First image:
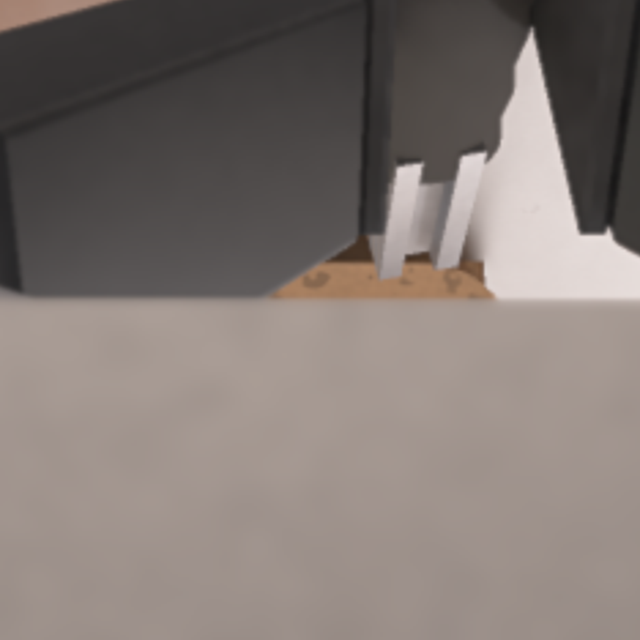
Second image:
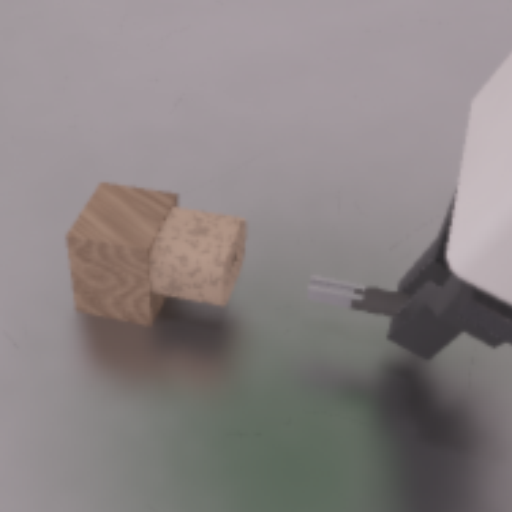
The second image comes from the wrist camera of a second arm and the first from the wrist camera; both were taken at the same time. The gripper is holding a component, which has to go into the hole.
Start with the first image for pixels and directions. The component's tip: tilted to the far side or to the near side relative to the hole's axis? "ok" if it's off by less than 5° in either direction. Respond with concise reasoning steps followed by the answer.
If it were straight, the component would be seen about 24° from end-on
It's seen about 26° from end-on
Its rear end leans 26 - 24 = 2° to the far side, so its tip points to the near side
So: ok

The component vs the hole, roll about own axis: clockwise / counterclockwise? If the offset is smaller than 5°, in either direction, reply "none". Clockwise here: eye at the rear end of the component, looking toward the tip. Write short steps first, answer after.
Across its tip, its midline runs from [369, 245] to [447, 231]
Matched to the hole, that would run from [368, 238] to [448, 238]
So it's rolled about 11° counterclockwise
So: counterclockwise

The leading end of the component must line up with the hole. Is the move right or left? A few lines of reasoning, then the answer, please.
Tip at [408, 238], hole at [330, 399]
Gap along the axis ≈ 24.8 mm
Pushed straight in, it lands at [386, 364]
Its miss has a component of 51.2 px right
Scale that way ≈ 12.51 px/mm
Offset = 51.2 / 12.51 = 4.1 mm
So: left

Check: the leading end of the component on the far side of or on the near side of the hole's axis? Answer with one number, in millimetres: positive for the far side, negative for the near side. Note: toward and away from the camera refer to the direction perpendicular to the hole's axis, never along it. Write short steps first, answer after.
The first image: tip at [408, 238], hole at [330, 399]
The second image: tip at [309, 287], hole at [235, 257]
Let g be the gap along the axis, d the offset away from the first image's camera, and s the offset to the right in the first image
s ≈ 4.1 mm
In the first image it looks 11.2 mm out along the axis: 0.32 g + 0.95 d - 0.04 s = 11.2
In the second image it looks 24.1 mm out along the axis: 0.98 g + 0.09 d - 0.16 s = 24.1
Solving: g = 24.9 mm, d = 3.6 mm
So: 3.6

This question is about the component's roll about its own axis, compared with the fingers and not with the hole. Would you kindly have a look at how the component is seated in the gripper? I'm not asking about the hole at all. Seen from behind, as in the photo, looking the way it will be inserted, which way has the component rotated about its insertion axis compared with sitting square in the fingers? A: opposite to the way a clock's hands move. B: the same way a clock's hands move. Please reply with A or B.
A

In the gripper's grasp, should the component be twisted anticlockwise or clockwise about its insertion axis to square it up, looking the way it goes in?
Clockwise
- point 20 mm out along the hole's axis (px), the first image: [339, 305]
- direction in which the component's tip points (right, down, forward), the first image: [-0.01, 0.55, 0.84]
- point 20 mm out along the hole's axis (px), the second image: [297, 268]
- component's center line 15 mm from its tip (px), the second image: [358, 297]
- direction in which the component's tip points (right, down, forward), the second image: [-0.93, -0.22, 0.31]
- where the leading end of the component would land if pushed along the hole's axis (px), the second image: [231, 273]
